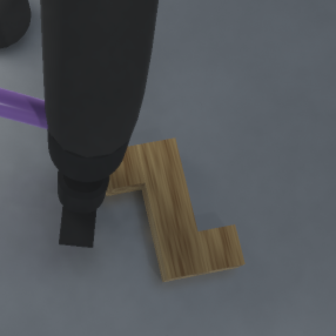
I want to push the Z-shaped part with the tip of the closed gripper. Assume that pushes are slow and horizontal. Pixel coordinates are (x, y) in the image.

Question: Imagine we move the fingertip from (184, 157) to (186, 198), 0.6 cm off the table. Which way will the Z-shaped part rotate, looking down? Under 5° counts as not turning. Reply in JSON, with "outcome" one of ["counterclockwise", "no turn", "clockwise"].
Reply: {"outcome": "no turn"}
